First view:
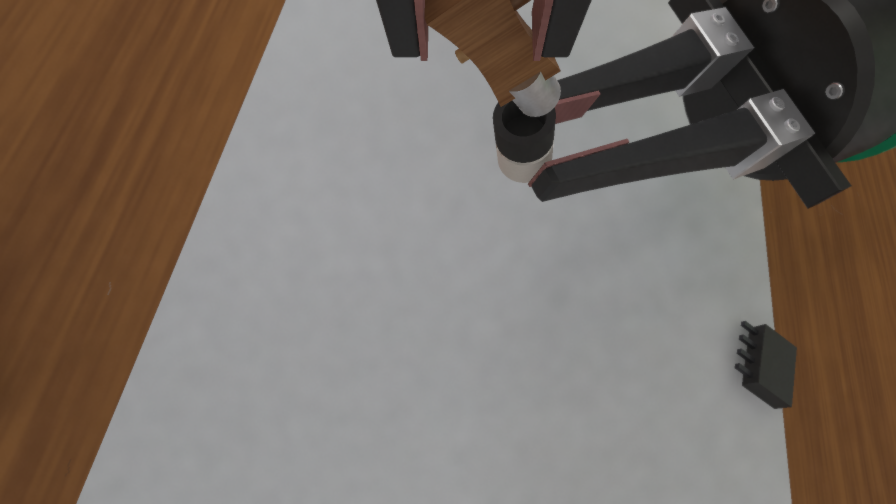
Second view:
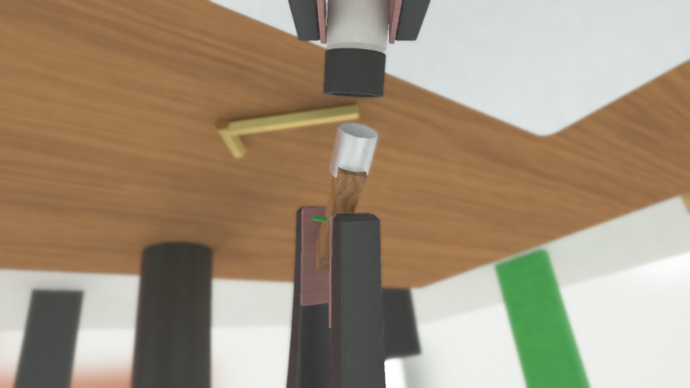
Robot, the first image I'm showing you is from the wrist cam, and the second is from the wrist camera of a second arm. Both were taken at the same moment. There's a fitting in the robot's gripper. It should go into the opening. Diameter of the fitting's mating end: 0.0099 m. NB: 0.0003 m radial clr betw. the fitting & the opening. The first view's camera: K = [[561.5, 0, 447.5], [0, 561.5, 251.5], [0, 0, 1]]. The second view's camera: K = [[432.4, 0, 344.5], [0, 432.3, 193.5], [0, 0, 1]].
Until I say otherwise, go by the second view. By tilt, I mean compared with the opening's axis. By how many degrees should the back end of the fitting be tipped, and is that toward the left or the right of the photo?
9°, toward the right.

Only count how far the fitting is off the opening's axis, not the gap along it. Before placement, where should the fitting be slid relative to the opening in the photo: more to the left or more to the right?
It should be slid more to the left.

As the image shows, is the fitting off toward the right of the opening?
Yes

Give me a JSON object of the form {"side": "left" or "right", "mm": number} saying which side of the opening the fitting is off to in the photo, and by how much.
{"side": "right", "mm": 1.9}

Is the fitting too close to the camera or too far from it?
Too close

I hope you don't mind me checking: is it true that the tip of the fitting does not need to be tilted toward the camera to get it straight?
Yes

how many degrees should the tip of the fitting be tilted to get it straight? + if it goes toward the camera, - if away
-20°
